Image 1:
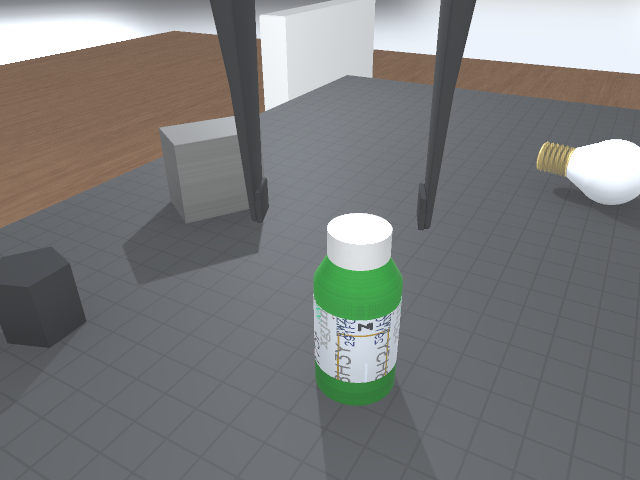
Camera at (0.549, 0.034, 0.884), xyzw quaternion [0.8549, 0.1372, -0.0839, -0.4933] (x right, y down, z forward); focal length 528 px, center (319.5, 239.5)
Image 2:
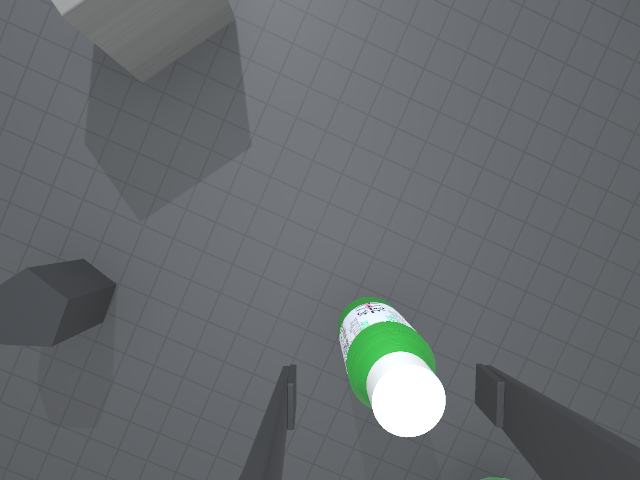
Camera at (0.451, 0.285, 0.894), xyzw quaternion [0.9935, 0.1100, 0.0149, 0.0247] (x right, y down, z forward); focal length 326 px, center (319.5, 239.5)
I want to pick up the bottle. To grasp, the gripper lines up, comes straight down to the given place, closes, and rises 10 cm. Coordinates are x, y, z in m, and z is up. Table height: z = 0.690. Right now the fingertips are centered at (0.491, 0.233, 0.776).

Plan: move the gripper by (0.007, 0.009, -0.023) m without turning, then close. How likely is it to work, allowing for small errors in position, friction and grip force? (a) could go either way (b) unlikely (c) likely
a

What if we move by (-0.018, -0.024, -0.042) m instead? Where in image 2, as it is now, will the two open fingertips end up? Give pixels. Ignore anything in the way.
(254, 381) and (387, 380)

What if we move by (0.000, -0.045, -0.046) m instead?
(282, 423) and (410, 422)

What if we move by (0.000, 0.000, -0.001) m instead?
(296, 383) and (473, 381)

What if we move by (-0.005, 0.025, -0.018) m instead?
(299, 305) and (457, 305)

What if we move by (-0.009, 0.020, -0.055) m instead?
(292, 294) and (416, 294)

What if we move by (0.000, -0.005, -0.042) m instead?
(298, 352) and (430, 351)

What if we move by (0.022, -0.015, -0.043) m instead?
(335, 379) and (465, 378)

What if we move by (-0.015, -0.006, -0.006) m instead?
(257, 383) and (428, 382)
